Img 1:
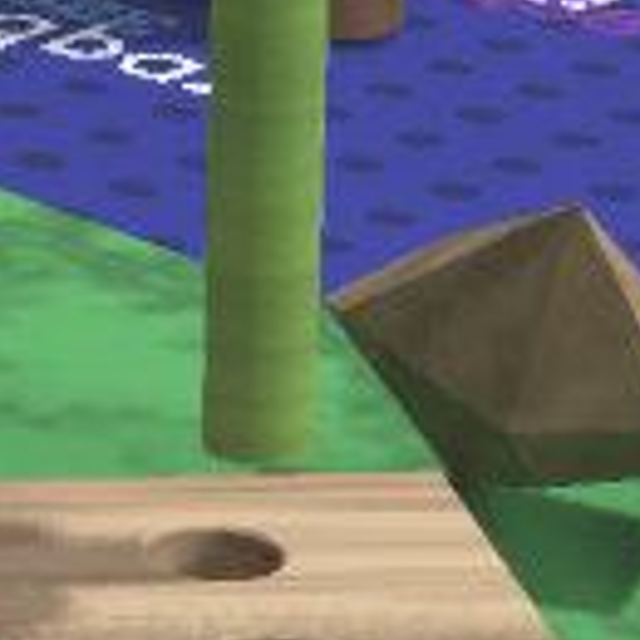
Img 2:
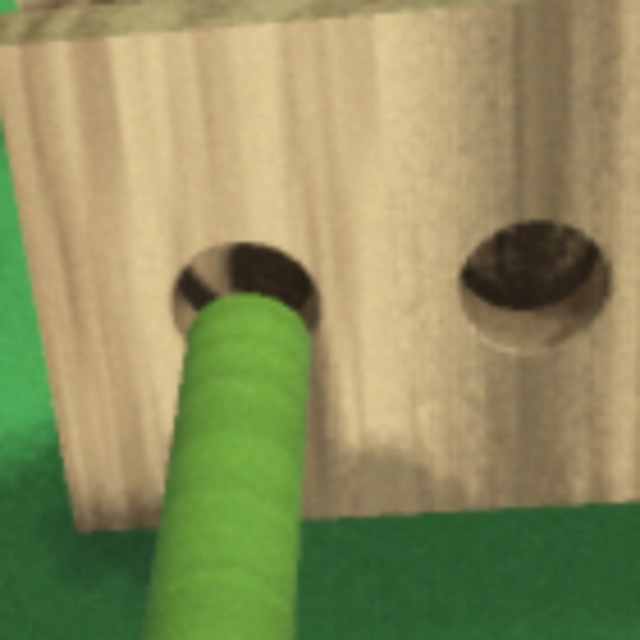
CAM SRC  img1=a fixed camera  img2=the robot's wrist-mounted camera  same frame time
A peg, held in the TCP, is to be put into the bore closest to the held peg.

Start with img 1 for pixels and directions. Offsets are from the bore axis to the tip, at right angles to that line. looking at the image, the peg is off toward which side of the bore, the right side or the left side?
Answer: the right side
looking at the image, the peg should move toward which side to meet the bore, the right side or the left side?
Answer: the left side
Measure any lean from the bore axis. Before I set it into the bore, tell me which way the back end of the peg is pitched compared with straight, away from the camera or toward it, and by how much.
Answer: Away from the camera by 2°
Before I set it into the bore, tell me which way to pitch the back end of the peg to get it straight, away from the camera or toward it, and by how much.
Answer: Toward the camera by 2°
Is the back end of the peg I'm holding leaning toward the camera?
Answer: No.
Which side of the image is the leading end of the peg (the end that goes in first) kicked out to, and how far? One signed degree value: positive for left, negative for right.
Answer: -3°
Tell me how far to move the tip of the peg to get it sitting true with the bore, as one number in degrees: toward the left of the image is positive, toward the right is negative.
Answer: 3°
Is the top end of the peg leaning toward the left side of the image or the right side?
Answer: Left side
